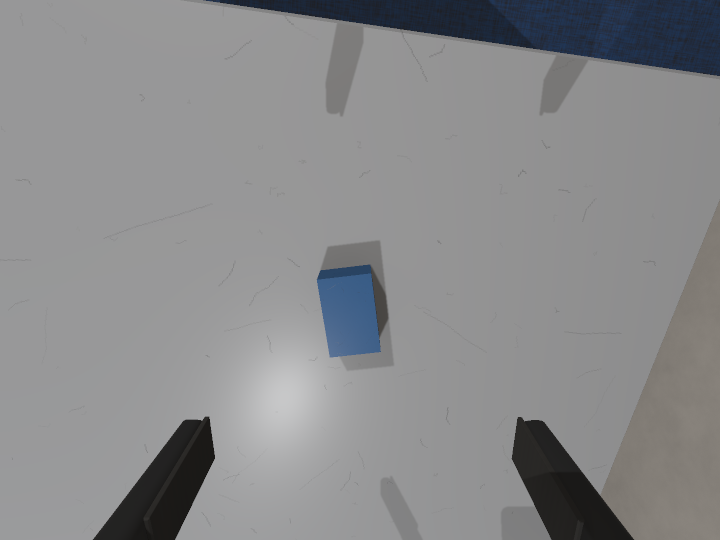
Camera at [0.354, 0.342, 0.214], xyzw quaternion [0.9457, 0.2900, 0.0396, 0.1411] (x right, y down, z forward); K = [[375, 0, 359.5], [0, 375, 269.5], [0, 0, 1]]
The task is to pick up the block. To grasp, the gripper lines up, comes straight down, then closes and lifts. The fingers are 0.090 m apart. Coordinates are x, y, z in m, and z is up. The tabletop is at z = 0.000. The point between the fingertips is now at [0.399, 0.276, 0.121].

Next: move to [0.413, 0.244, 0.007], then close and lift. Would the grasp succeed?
Yes.

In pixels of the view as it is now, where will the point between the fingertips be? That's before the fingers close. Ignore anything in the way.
[353, 350]
